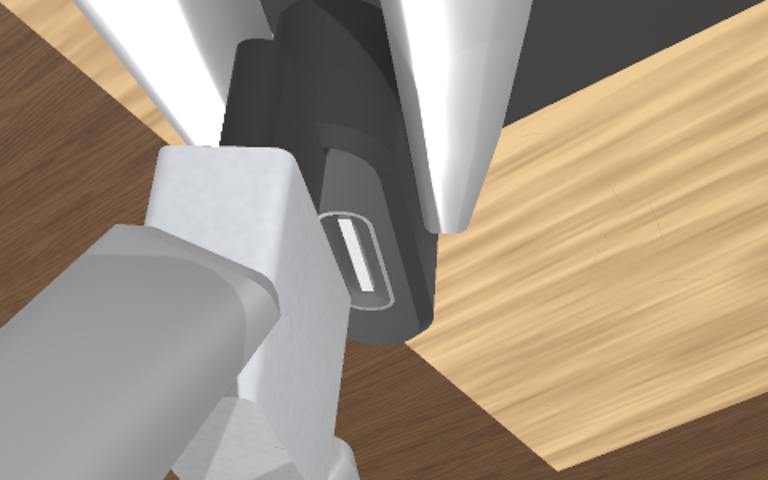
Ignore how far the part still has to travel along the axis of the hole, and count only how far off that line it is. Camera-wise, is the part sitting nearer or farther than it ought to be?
nearer
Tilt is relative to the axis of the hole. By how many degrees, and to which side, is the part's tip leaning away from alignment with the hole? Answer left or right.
2 degrees, right
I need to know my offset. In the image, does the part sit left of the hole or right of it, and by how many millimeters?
Left of it, 8 mm
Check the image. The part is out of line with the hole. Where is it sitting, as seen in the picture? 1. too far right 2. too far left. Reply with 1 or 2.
2
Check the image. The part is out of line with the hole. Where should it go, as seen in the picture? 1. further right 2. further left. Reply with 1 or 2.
1
